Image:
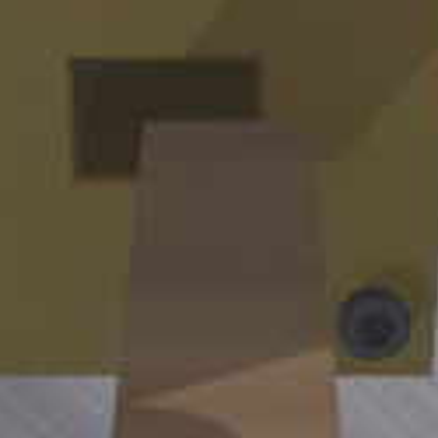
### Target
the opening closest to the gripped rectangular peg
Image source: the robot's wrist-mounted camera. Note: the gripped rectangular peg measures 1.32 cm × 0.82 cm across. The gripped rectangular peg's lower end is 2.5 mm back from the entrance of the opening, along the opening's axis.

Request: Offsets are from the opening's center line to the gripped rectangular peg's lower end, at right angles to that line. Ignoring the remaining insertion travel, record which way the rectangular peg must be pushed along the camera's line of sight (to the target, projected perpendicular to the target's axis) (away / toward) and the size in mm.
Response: Toward, 2.9 mm
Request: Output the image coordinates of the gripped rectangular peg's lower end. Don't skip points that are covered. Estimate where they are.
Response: (226, 167)
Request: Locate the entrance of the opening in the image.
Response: (166, 120)
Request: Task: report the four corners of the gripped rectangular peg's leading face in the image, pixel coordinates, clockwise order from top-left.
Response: (144, 118), (309, 118), (306, 214), (147, 214)
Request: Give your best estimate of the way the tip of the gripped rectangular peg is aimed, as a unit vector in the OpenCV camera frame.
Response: [0.00, -0.57, 0.82]
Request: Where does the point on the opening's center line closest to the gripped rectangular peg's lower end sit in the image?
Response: (165, 130)
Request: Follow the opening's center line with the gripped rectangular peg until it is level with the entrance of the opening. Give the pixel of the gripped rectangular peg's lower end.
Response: (226, 156)
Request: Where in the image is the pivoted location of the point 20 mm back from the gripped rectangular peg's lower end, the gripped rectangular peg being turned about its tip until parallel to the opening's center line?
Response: (227, 268)
